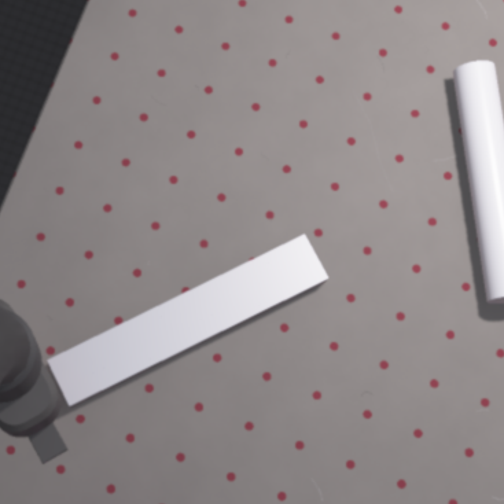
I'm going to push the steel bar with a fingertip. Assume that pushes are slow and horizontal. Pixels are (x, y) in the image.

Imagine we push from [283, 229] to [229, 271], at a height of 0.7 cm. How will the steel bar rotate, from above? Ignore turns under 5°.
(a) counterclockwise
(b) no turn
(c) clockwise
b
